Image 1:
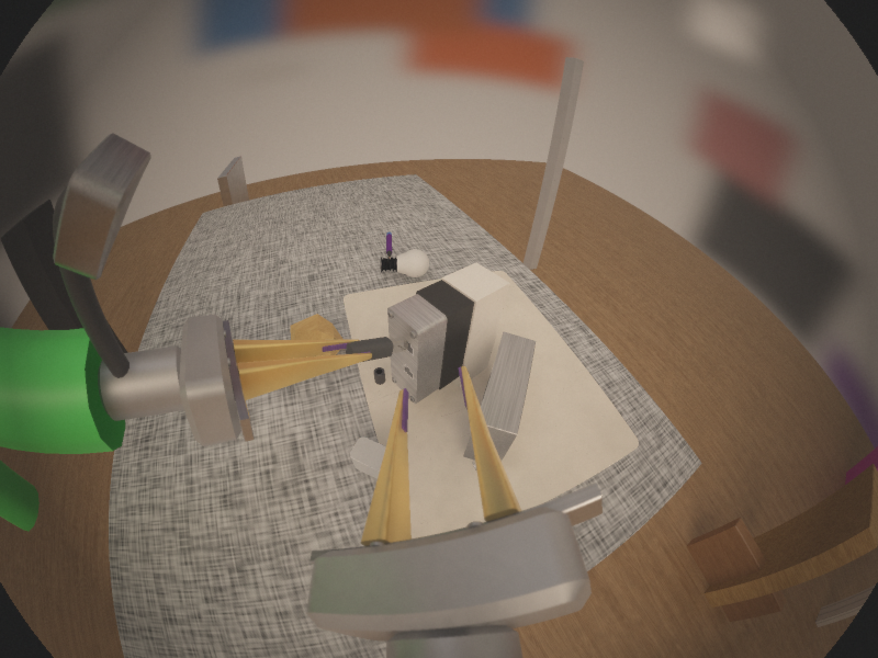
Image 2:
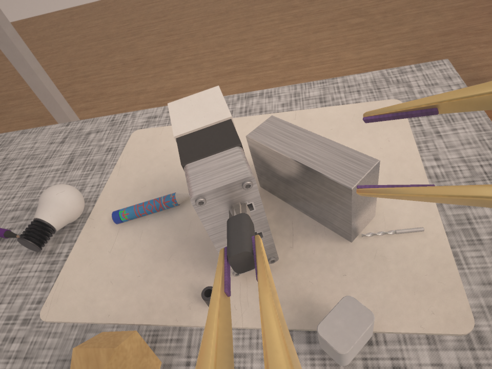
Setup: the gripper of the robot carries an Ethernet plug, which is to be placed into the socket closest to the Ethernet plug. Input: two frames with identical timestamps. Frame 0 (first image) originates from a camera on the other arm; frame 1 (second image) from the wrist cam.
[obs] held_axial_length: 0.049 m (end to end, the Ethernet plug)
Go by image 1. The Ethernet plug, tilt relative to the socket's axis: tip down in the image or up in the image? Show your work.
Tip at [404, 343]
30 mm back along its center line: [372, 349]
If it were straight, that would be at [373, 360]
The difference has a component of 10.9 px up in the image
At about 1.29 px/mm, that's 10.9 / 1.29 = 8.4 mm
Its rear end leans asin(8.4 / 30) = 16° that way, so its tip points down in the image
Final answer: Down

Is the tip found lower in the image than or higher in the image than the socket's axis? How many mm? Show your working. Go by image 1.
Tip at [404, 343], socket at [408, 347]
Gap along the axis ≈ 2.0 mm
Pushed straight in, it lands at [406, 342]
Its miss has a component of 5.4 px up in the image
Scale that way ≈ 1.21 px/mm
Offset = 5.4 / 1.21 = 4.5 mm
Final answer: Higher, 4.5 mm

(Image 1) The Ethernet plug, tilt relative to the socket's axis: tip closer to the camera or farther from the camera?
Farther

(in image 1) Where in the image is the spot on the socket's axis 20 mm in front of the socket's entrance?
[388, 359]

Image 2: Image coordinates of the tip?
[239, 210]

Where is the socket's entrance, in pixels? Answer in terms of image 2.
[244, 209]

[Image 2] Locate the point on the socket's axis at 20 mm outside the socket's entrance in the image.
[252, 233]

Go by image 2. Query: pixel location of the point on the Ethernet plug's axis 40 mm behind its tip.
[242, 251]

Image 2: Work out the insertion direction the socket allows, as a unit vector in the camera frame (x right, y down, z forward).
[-0.26, -0.67, 0.69]

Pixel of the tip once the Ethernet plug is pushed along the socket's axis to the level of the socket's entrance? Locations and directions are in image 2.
[238, 207]

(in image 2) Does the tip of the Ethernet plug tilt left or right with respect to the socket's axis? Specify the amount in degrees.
Right, 8°

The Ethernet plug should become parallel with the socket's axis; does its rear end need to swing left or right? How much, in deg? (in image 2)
Right, 8°
